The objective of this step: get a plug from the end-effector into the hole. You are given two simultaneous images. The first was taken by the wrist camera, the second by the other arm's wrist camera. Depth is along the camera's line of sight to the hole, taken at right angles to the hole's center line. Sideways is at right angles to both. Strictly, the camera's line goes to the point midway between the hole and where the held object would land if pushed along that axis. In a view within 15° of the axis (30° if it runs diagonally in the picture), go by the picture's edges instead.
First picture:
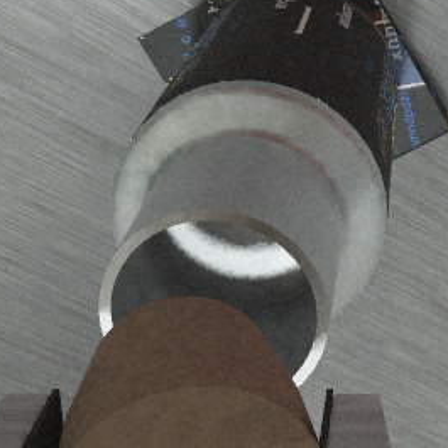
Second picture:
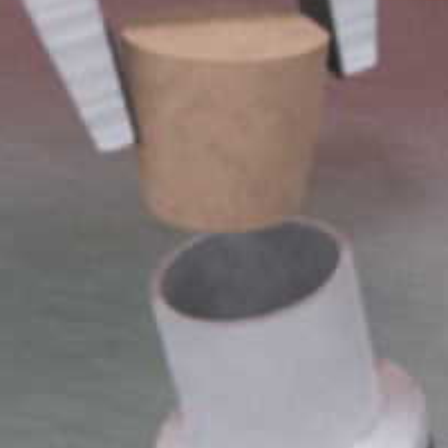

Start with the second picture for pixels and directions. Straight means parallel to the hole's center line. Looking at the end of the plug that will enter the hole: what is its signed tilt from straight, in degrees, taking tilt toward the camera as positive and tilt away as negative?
4°

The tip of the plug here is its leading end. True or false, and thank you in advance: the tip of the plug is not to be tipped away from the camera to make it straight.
False

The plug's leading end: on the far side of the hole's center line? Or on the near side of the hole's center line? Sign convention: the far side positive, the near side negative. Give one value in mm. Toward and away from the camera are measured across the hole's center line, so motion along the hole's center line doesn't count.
-1.8

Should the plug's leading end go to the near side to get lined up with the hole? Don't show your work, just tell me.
No

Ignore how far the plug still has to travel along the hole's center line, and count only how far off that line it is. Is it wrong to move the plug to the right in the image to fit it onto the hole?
No

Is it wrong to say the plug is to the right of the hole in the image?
Yes

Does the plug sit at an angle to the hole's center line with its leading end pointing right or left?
Left

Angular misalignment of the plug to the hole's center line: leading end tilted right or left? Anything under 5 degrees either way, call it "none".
Left
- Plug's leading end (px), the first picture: (181, 379)
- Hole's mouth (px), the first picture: (213, 315)
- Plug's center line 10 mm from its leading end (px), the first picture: (185, 421)
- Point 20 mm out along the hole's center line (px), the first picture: (186, 394)
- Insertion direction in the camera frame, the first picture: [0.02, -0.28, 0.96]
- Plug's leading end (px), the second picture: (222, 200)
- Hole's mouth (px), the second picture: (249, 268)
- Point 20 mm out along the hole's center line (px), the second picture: (223, 161)
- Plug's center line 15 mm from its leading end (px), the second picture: (224, 111)
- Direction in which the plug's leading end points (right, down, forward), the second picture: [-0.02, 0.94, 0.34]
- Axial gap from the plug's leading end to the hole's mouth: 14.2 mm
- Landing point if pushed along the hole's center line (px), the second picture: (241, 276)
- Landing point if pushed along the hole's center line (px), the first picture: (201, 324)

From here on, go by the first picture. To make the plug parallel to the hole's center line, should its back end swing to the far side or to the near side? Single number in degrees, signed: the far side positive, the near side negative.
6

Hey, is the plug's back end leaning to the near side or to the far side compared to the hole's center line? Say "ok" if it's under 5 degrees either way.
Near side

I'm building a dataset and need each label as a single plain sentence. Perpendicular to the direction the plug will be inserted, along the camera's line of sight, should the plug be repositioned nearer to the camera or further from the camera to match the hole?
It should be repositioned nearer to the camera.

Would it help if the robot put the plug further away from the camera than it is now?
No
